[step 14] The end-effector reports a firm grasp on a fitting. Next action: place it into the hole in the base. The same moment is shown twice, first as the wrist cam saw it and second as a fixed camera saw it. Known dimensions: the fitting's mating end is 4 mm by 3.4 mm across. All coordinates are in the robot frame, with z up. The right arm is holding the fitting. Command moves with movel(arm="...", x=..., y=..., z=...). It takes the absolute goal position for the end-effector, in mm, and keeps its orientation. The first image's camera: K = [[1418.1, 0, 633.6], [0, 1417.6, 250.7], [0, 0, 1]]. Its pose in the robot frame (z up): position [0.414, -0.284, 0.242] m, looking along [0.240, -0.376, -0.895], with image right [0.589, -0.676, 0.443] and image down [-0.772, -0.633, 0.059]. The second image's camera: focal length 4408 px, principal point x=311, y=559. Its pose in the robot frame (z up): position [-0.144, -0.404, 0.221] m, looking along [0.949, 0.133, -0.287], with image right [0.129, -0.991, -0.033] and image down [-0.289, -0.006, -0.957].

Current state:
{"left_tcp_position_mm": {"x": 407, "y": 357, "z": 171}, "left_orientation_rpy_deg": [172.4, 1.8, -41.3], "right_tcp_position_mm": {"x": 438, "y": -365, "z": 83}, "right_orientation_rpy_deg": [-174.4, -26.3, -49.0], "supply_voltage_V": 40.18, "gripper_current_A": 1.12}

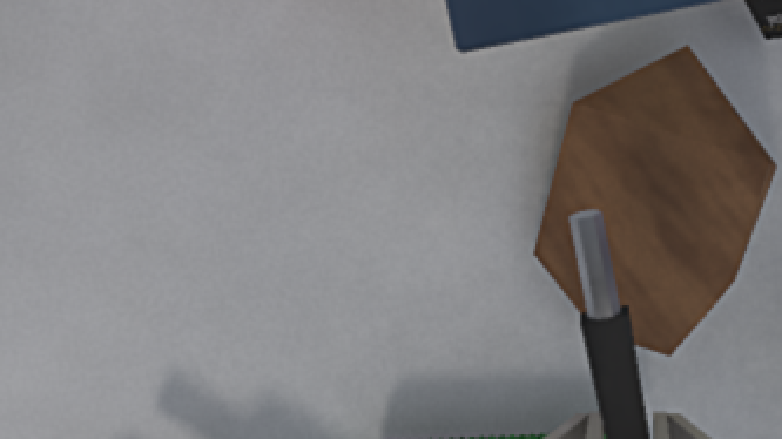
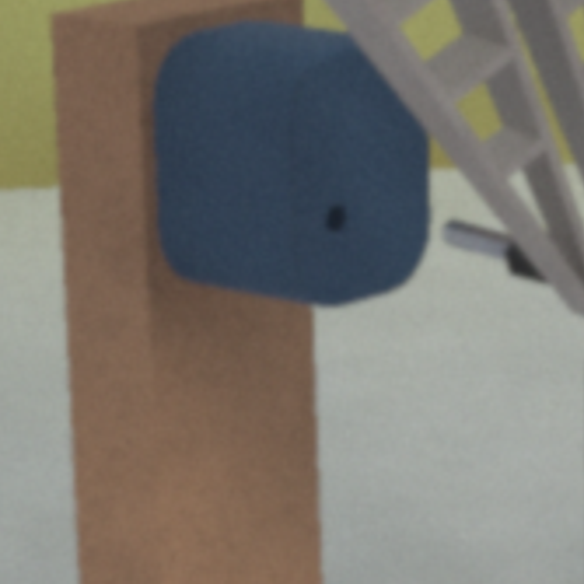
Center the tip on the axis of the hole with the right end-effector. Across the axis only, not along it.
movel(arm="right", x=438, y=-365, z=82)
